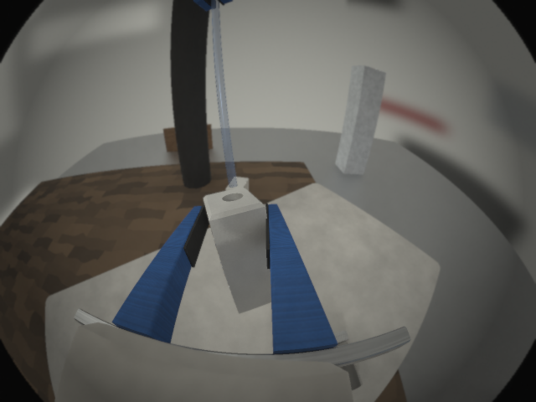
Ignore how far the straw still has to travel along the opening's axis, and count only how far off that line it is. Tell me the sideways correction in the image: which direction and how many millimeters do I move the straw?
Left, 1.3 mm
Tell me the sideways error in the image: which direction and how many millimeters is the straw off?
Right, 1.3 mm
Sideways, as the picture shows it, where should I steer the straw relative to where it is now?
Further left
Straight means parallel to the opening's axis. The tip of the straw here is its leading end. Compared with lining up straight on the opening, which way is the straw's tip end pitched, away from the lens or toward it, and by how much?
Toward the lens, 2.5°
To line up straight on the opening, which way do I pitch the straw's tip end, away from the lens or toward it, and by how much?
Away from the lens, 2.5°
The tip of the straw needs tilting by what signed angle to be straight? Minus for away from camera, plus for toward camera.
-2.5°
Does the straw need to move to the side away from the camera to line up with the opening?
Yes
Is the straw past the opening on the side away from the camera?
No
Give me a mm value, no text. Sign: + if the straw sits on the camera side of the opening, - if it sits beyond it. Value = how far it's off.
3.2
